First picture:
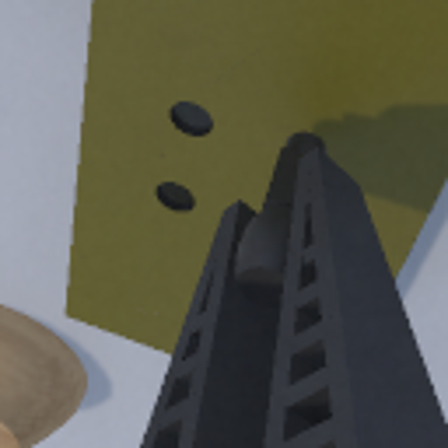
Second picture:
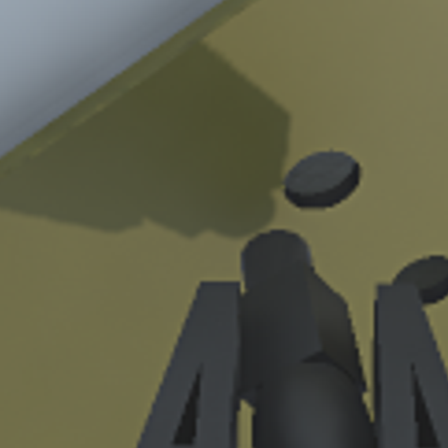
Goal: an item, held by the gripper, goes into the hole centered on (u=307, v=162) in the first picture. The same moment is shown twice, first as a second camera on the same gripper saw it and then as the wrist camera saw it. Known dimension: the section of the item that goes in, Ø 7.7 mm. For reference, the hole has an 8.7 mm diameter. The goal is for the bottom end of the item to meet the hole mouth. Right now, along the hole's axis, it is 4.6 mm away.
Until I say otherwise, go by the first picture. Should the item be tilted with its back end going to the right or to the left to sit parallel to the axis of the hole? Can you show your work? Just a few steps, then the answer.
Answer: Tip at [306, 147]
30 mm back along its center line: [271, 269]
If it were straight, that would be at [257, 271]
The difference has a component of 12.4 px to the right
At about 6.27 px/mm, that's 12.4 / 6.27 = 2.0 mm
Its back end leans asin(2.0 / 30) = 4° that way, so its tip points to the left
Answer: left

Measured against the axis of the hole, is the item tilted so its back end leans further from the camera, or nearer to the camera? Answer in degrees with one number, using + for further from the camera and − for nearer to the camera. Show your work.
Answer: If it were straight, the item would be seen about 45° from end-on
It's seen about 42° from end-on
Its back end leans 45 - 42 = 3° nearer to the camera, so its tip points further from the camera
Answer: -3

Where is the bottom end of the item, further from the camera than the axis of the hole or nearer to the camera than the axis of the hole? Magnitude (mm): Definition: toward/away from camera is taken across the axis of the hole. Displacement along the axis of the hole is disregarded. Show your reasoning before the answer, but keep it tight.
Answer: The first picture: tip at [306, 147], hole at [307, 162]
The second picture: tip at [274, 254], hole at [322, 180]
Let g be the gap along the axis, d the offset away from the first picture's camera, and s the offset to the right in the first picture
s ≈ -1.1 mm
In the first picture it looks -2.4 mm out along the axis: 0.72 g + 0.7 d = -2.4
In the second picture it looks -7.5 mm across the axis (right is positive): 0.95 d - 0.3 s = -7.5
Solving: g = 4.7 mm, d = -8.2 mm
Answer: 8.2 mm nearer
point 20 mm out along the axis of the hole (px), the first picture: [277, 238]
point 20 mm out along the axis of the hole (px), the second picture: [370, 316]
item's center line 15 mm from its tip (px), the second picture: [296, 356]
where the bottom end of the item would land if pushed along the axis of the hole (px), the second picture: [265, 224]
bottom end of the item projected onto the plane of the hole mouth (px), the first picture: [313, 130]

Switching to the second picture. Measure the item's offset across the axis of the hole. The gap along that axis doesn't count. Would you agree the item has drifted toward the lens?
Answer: No

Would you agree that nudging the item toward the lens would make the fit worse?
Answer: No
